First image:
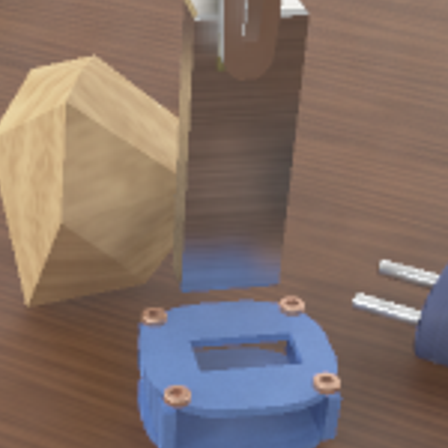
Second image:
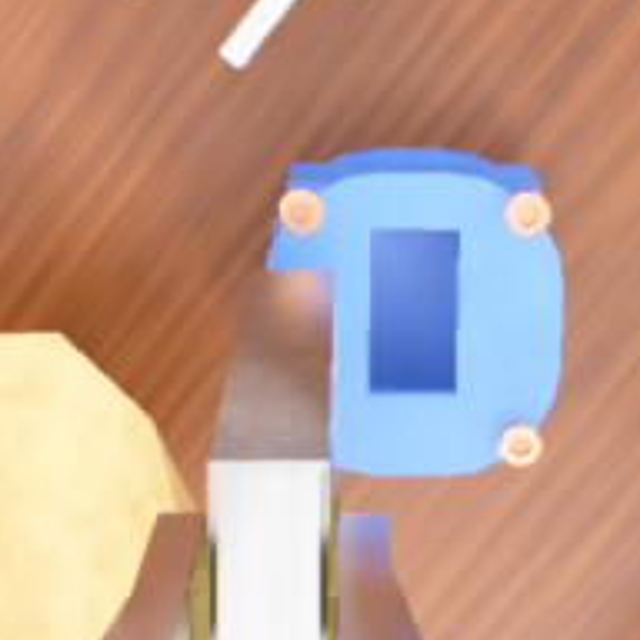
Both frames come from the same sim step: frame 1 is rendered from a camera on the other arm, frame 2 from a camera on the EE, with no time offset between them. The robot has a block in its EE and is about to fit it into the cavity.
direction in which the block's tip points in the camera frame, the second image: [0.02, -0.20, 0.98]
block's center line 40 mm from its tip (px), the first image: [237, 120]
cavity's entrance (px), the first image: [246, 351]
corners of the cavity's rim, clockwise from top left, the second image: [370, 228], [459, 229], [455, 395], [368, 394]
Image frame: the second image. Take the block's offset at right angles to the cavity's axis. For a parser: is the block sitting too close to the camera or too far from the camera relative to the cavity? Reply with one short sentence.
It is too far from the camera.
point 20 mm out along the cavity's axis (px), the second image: [420, 361]
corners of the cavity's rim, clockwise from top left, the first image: [189, 340], [290, 332], [304, 363], [199, 372]
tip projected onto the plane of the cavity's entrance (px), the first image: [221, 312]
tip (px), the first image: [224, 278]
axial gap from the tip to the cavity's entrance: 10 mm
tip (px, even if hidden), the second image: [293, 350]
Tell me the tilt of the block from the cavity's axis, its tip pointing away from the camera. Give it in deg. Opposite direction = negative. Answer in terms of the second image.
0
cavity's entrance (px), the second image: [413, 312]
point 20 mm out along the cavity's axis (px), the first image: [253, 279]
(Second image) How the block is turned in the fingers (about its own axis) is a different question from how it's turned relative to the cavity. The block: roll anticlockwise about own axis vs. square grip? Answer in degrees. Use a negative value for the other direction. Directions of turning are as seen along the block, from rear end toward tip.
0
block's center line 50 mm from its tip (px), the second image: [276, 510]
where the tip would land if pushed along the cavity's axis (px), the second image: [295, 326]
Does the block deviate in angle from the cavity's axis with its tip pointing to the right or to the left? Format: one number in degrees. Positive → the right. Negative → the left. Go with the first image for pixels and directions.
0
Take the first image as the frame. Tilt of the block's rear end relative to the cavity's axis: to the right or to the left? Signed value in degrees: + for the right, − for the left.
0
